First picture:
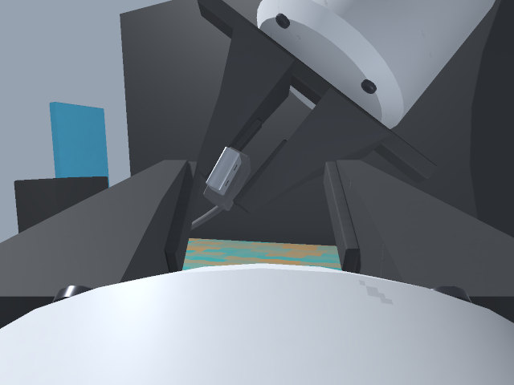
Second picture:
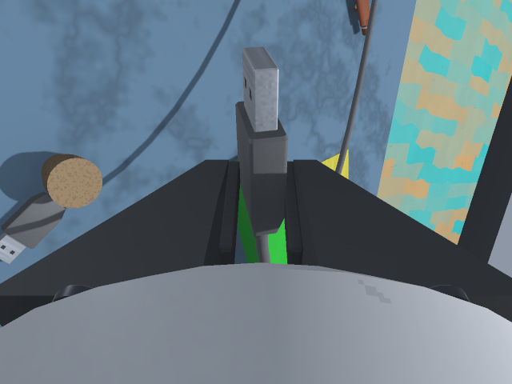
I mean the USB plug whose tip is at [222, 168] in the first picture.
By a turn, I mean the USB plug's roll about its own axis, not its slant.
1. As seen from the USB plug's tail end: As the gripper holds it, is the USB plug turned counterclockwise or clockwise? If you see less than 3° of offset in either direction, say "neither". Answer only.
clockwise
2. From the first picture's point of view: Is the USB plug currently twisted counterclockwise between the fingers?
yes
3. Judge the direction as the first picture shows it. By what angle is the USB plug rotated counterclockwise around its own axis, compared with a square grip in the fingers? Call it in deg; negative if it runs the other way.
11.5
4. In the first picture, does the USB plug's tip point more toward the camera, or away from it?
toward
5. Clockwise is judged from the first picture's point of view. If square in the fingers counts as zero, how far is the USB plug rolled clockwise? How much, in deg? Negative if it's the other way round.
-11.5
